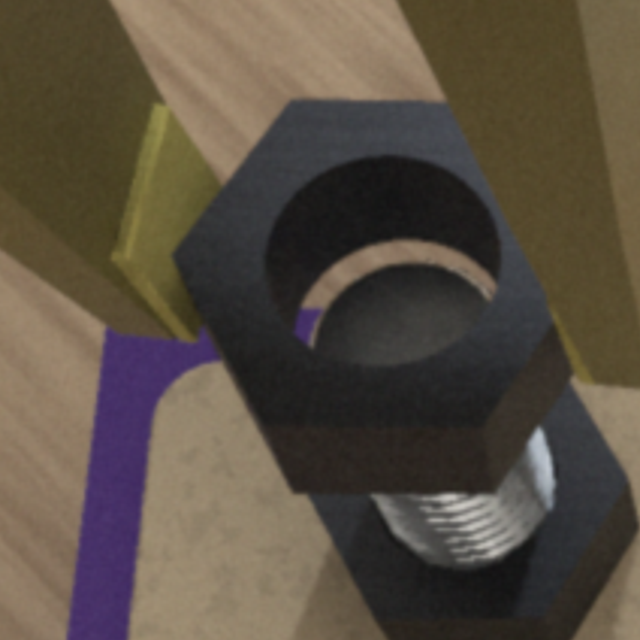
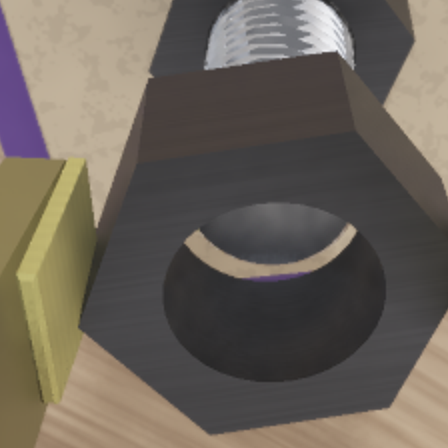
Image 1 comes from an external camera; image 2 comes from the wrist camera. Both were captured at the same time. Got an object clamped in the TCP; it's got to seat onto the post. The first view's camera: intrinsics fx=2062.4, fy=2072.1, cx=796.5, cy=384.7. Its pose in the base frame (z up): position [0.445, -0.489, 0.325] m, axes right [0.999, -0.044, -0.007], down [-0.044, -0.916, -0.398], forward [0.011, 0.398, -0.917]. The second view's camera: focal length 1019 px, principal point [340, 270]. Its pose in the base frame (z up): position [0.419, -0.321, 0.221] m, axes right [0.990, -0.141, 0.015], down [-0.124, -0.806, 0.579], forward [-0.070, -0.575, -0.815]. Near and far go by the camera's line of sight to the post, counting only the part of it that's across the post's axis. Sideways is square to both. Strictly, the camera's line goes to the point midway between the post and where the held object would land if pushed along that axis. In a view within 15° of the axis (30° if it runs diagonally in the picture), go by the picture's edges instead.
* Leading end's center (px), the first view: [403, 337]
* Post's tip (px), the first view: [406, 346]
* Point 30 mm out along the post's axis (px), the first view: [353, 224]
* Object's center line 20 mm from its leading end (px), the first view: [384, 259]
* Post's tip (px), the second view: [270, 196]
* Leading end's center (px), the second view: [268, 202]
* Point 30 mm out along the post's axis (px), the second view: [258, 344]
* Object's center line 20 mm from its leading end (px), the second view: [275, 296]
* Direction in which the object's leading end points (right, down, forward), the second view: [-0.09, -0.58, 0.81]
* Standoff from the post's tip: 1.9 mm
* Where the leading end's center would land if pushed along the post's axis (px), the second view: [269, 194]
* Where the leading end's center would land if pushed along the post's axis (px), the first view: [406, 344]
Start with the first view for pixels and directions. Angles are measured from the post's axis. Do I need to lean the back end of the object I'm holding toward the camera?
No.
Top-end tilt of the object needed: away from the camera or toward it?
The top end needs tilting 2° away from the camera.
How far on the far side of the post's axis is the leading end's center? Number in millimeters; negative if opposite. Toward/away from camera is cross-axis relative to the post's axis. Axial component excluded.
0.2
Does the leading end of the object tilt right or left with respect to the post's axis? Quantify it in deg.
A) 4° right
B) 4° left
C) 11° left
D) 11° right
B
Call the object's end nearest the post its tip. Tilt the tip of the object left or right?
Right
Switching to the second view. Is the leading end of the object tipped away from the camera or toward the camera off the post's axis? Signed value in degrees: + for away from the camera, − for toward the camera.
1
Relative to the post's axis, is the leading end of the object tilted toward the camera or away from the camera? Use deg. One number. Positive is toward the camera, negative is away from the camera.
-1
